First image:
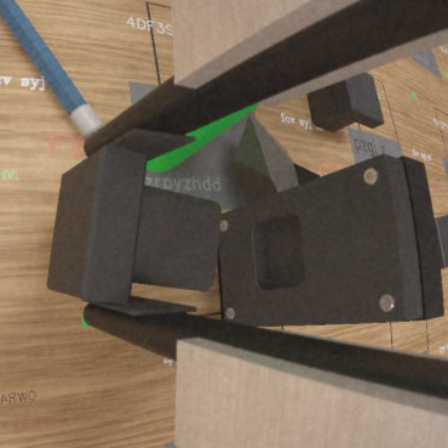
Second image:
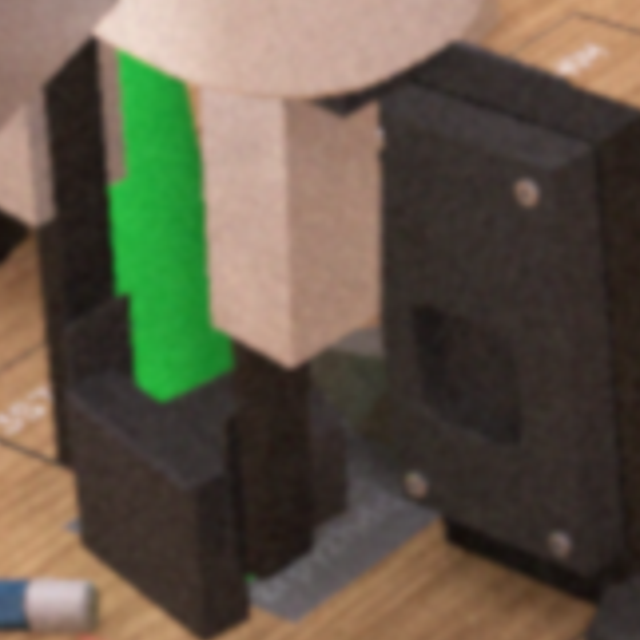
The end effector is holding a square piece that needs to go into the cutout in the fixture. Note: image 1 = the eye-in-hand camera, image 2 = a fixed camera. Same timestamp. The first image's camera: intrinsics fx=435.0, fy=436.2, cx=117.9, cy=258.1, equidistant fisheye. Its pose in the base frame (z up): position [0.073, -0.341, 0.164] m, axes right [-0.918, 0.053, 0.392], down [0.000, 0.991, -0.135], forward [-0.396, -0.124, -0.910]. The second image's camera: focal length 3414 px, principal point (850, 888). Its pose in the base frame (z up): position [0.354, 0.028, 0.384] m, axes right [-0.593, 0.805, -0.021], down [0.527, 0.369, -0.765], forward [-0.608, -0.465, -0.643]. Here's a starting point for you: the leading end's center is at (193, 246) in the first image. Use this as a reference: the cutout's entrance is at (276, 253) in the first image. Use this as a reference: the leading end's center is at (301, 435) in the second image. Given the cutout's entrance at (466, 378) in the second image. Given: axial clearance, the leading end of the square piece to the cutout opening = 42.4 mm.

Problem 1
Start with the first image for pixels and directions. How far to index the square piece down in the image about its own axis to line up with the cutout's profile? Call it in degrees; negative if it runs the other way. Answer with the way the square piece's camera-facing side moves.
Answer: -7.8

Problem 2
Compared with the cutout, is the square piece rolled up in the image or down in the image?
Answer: down

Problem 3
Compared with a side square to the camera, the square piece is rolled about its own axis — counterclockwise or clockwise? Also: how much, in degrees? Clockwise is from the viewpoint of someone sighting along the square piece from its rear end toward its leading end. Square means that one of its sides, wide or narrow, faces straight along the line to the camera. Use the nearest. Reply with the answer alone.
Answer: 6.8 deg counterclockwise

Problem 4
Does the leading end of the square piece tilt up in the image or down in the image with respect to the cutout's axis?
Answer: down

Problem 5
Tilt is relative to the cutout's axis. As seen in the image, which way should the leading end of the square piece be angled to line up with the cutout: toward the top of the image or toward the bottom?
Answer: top

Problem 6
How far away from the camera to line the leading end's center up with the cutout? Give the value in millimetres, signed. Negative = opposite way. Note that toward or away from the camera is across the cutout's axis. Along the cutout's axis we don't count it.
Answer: 9.6

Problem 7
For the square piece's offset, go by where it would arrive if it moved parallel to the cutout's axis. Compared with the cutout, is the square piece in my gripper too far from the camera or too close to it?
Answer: It's too close to the camera.

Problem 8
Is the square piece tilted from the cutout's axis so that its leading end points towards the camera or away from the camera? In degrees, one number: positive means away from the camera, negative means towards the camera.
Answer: -0.8
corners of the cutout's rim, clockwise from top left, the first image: (250, 225), (297, 210), (305, 285), (256, 291)
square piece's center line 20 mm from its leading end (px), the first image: (130, 235)
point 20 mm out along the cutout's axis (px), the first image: (233, 252)
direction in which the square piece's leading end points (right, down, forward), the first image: [0.91, 0.14, 0.38]
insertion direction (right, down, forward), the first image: [0.92, 0.00, 0.40]
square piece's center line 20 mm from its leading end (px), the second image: (210, 480)
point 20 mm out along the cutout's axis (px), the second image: (393, 425)
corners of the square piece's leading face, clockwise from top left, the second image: (254, 346), (344, 412), (348, 523), (260, 457)
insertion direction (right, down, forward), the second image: [0.59, -0.53, 0.61]
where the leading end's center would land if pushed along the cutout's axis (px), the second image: (461, 332)
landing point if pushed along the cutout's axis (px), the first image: (295, 248)

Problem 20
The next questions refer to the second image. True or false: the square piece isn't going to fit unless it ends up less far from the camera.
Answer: False

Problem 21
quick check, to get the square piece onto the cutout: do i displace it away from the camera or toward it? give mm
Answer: away from the camera, 6.3 mm
